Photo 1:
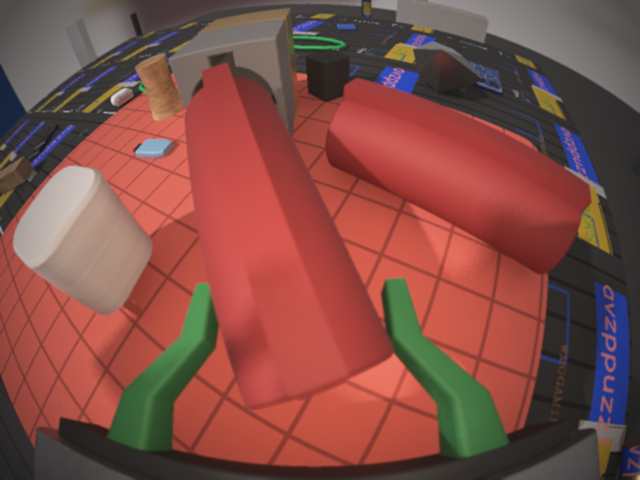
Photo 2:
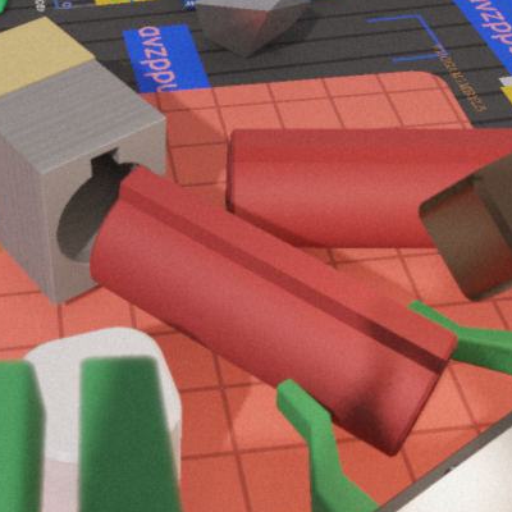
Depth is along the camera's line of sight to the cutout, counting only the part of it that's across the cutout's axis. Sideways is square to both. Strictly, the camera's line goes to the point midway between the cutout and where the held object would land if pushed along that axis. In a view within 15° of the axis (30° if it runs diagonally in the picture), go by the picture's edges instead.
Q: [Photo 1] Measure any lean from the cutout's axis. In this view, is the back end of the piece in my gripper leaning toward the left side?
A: No
